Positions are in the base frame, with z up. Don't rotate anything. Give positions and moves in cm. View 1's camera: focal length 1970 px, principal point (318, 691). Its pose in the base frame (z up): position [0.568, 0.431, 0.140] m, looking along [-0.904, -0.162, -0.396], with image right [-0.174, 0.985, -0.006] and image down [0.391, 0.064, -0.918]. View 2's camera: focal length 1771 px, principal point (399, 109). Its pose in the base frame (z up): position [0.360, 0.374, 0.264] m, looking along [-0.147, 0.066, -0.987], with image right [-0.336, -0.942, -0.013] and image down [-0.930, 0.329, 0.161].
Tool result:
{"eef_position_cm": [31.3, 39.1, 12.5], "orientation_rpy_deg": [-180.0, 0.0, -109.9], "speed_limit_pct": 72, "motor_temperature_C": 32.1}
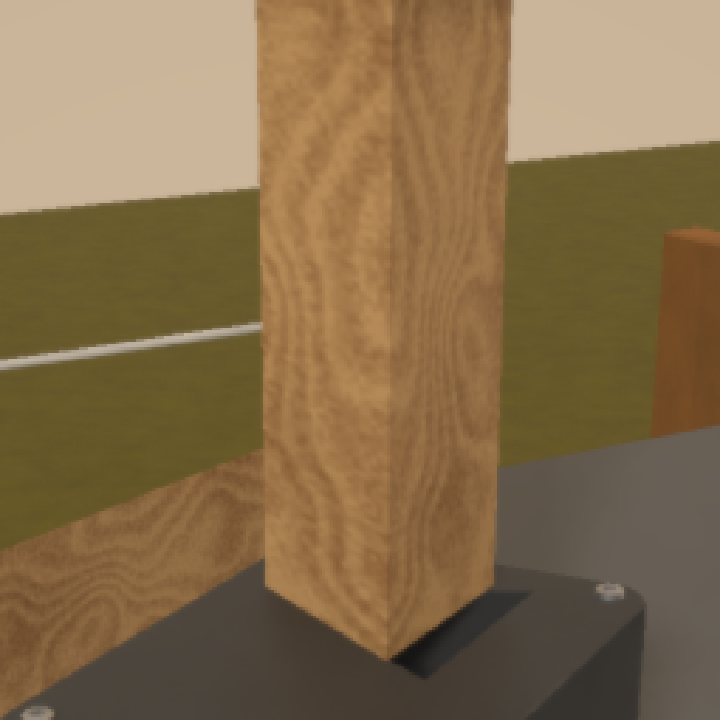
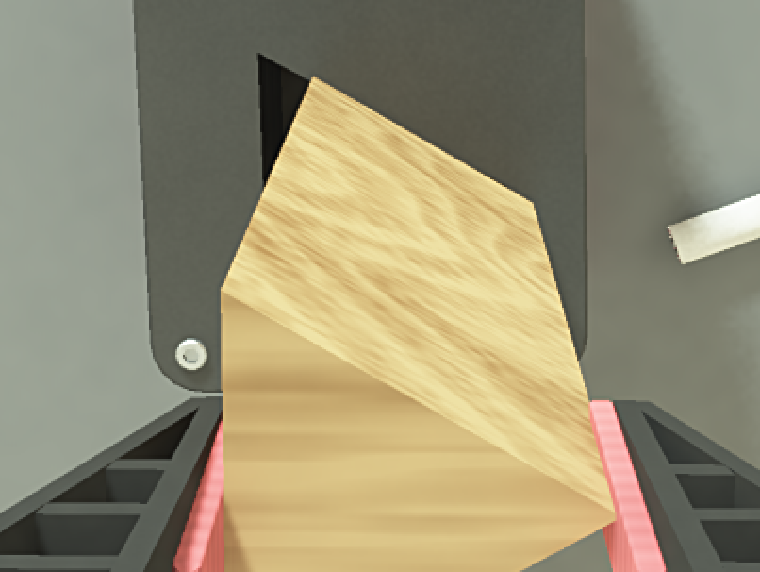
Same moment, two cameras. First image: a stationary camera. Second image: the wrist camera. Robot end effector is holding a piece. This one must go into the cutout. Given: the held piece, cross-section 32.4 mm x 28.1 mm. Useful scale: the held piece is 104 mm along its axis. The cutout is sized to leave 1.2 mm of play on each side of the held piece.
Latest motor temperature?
32.1 C

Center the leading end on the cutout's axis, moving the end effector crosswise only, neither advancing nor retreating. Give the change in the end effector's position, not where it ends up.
[0.3, 0.5, 0.0]
